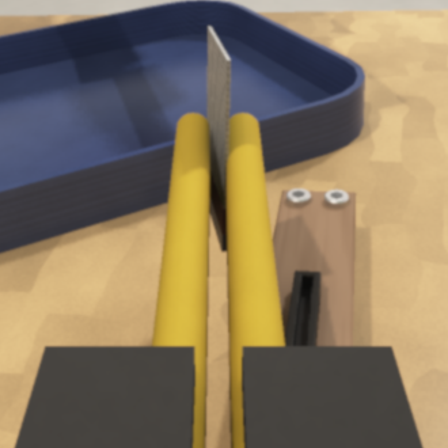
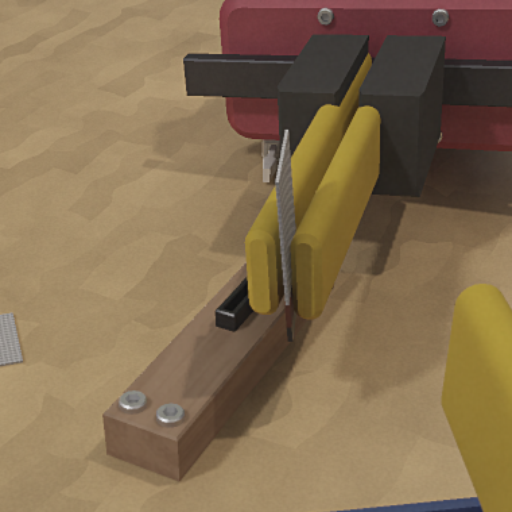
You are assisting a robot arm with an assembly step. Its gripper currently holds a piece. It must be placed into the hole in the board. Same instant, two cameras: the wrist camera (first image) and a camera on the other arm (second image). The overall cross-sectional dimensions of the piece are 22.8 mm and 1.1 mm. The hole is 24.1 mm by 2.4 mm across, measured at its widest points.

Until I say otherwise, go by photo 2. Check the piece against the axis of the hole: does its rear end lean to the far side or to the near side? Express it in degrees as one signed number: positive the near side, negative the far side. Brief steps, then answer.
If it were straight, the piece would be seen about 55° from end-on
It's seen about 54° from end-on
Its rear end leans 55 - 54 = 1° to the near side, so its lower end points to the far side
Final answer: 1
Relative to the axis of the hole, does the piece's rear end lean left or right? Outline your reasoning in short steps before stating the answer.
Lower end at (294, 311)
30 mm back along its center line: (285, 197)
If it were straight, that would be at (299, 195)
The difference has a component of 14.1 px left
At about 4.72 px/mm, that's 14.1 / 4.72 = 3.0 mm
Its rear end leans asin(3.0 / 30) = 6° that way, so its lower end points right
Final answer: Left
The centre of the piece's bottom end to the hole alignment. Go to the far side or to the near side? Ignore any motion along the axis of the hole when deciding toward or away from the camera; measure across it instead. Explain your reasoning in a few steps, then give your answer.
Photo 2: lower end at (294, 311), hole at (249, 285)
Photo 1: lower end at (215, 222), hole at (302, 313)
Let g be the gap along the axis, d the offset away from photo 2's camera, and s the offset to the right in photo 2
s ≈ 11.0 mm
In photo 2 it looks -5.9 mm out along the axis: 0.83 g + 0.55 d - 0.01 s = -5.9
In photo 1 it looks 19.1 mm out along the axis: 0.75 g - 0.62 d - 0.23 s = 19.1
Solving: g = 9.0 mm, d = -24.0 mm
Final answer: Far side
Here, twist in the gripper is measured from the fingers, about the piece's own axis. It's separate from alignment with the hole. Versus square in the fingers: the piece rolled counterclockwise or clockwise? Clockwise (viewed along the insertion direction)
Counterclockwise
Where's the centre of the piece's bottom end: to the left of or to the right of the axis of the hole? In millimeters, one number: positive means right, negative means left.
11.0
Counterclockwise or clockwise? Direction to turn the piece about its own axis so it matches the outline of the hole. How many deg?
Clockwise, 20°
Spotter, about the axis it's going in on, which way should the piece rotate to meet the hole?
Clockwise
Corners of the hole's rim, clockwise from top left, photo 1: (301, 274), (313, 275), (304, 358), (291, 357)
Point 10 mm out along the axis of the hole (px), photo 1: (302, 272)
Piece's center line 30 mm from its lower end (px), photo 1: (217, 91)
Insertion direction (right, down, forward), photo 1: [0.08, 0.86, 0.50]
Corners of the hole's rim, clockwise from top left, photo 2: (266, 261), (274, 263), (232, 310), (223, 308)
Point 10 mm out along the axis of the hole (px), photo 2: (249, 251)
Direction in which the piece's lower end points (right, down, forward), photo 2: [0.13, 0.77, 0.63]
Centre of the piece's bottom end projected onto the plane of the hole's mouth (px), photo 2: (293, 342)
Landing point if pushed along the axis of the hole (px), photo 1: (218, 255)
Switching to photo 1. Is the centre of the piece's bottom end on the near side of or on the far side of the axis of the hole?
Far side
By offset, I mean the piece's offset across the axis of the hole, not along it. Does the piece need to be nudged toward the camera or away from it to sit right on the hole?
Toward it
